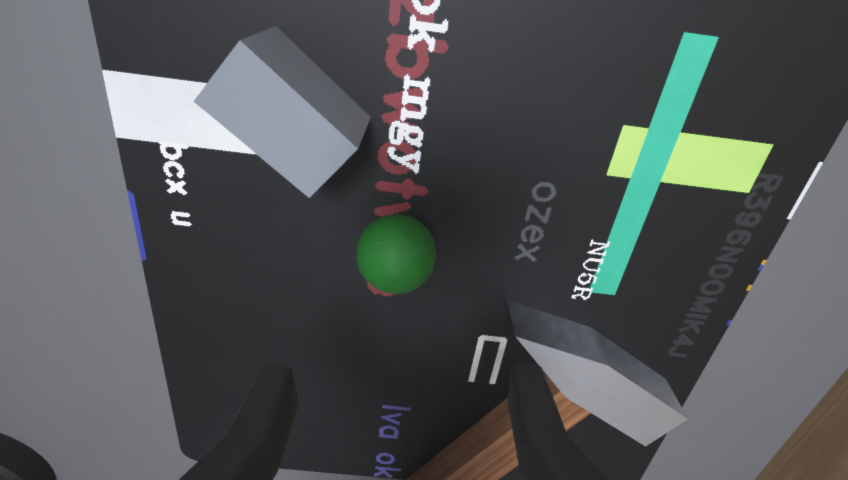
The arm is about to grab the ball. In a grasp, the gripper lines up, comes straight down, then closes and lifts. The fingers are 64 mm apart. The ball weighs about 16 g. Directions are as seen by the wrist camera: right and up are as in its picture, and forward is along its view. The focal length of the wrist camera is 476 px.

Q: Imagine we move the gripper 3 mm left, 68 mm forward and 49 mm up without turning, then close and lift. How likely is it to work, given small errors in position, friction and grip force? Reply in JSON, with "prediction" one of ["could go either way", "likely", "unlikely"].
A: {"prediction": "could go either way"}

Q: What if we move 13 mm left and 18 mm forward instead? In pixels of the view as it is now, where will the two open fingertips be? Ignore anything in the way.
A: (270, 370) and (459, 370)

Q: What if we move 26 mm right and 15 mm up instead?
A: (381, 336) and (595, 335)

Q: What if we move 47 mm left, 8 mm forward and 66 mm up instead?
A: (155, 172) and (356, 170)
